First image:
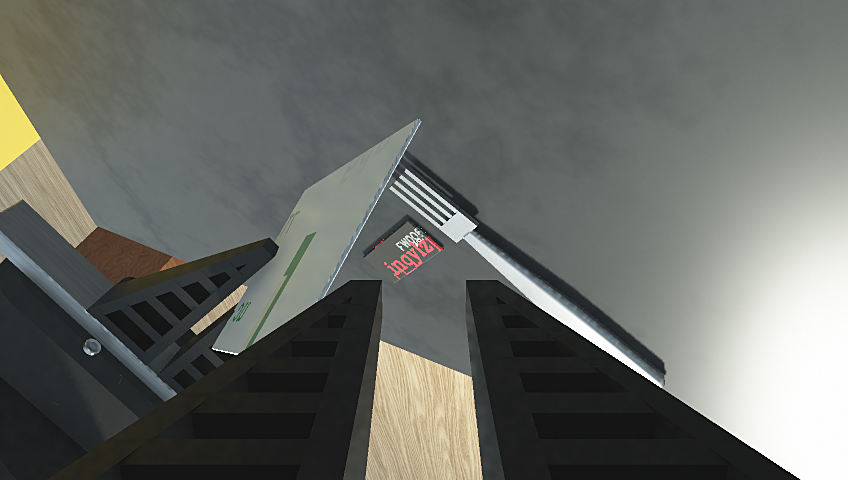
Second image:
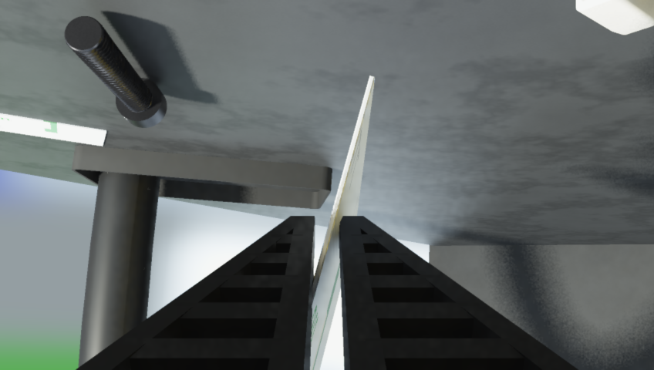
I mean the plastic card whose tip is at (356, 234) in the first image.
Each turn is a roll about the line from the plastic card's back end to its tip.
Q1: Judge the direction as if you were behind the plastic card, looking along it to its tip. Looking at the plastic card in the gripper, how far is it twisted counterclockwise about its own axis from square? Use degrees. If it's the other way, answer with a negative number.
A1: -15
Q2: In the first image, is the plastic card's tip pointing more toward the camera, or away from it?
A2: toward
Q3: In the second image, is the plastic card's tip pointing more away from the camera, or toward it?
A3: away
